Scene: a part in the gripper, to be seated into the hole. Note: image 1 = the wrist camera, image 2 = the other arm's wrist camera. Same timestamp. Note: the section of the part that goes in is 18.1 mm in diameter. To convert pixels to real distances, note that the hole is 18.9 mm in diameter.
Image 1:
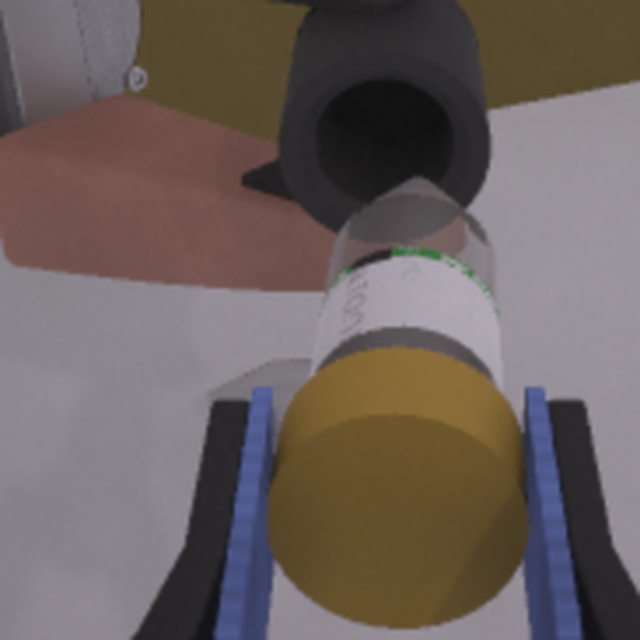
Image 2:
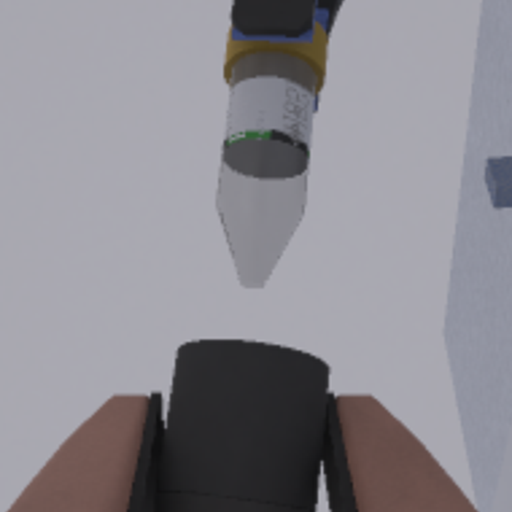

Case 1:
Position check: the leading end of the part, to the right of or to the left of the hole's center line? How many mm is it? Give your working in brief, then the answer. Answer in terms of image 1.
Tip at (418, 194), hole at (384, 150)
Gap along the axis ≈ 16.4 mm
Pushed straight in, it lands at (416, 131)
Its miss has a component of 32.5 px to the right
Scale that way ≈ 7.55 px/mm
Offset = 32.5 / 7.55 = 4.3 mm
=> 4.3 mm right
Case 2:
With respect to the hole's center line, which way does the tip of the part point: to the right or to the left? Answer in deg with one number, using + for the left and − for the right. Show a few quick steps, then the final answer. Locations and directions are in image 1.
Tip at (418, 194)
50 mm back along its center line: (399, 479)
If it were straight, that would be at (426, 487)
The difference has a component of 27.1 px to the left
At about 11.63 px/mm, that's 27.1 / 11.63 = 2.3 mm
Its rear end leans asin(2.3 / 50) = 3° that way, so its tip points to the right
=> -3
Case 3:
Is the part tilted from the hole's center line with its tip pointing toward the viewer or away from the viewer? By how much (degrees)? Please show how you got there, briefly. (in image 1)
Tip at (418, 194)
50 mm back along its center line: (399, 479)
If it were straight, that would be at (426, 487)
The difference has a component of 7.4 px toward the viewer
At about 9.44 px/mm, that's 7.4 / 9.44 = 0.8 mm
Its rear end leans asin(0.8 / 50) = 1° that way, so its tip points away from the viewer
=> 1° away
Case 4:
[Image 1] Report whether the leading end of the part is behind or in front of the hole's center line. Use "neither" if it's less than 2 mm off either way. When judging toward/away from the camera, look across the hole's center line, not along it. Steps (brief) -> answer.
Image 1: tip at (418, 194), hole at (384, 150)
Image 2: tip at (252, 285), hole at (253, 361)
Let g be the gap along the axis, d the offset away from image 1's camera, and s the offset to the right in image 1
s ≈ 4.3 mm
In image 1 it looks 5.2 mm out along the axis: 0.47 g + 0.88 d - 0.02 s = 5.2
In image 2 it looks 14.9 mm out along the axis: 0.97 g + 0.03 d - 0.23 s = 14.9
Solving: g = 16.5 mm, d = -2.8 mm
=> in front
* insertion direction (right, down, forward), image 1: [0.00, -0.35, 0.94]
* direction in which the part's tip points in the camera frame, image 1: [0.05, -0.33, 0.94]
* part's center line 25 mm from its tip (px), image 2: (264, 170)
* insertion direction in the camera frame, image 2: [-0.13, 0.95, -0.28]
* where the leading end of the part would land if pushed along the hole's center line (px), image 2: (241, 365)
